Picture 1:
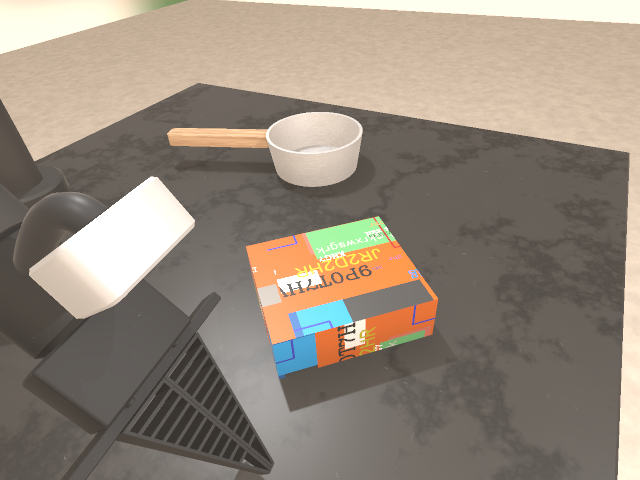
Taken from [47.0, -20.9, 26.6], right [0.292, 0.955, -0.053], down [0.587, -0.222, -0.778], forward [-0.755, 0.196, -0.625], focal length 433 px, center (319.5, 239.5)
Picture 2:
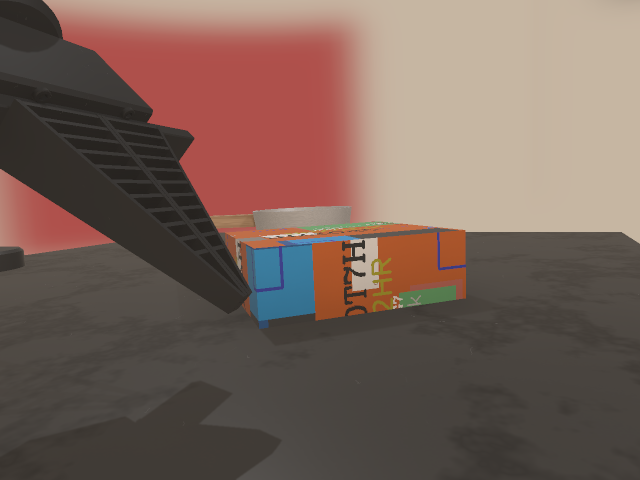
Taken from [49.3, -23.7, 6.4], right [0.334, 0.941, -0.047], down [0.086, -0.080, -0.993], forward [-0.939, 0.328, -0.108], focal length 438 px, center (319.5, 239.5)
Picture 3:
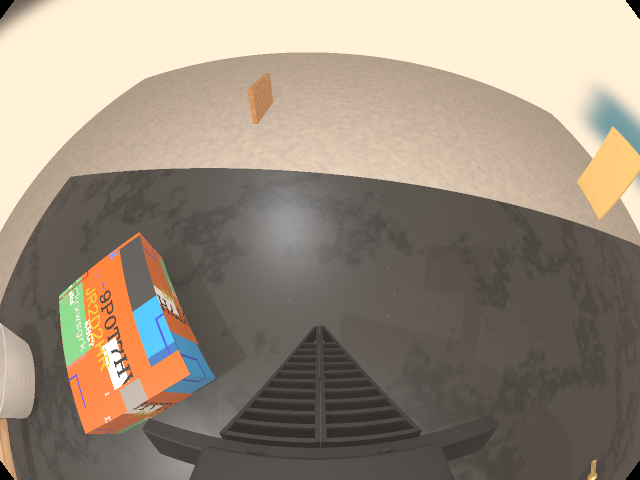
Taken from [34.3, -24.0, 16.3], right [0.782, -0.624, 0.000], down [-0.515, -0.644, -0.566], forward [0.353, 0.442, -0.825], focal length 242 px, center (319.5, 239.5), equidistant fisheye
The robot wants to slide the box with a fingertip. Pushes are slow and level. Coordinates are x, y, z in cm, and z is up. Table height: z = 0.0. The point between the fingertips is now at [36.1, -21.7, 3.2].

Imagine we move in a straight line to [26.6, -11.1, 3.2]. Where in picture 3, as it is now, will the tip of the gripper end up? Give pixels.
[129, 281]

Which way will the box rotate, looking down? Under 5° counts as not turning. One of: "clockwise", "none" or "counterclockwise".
counterclockwise
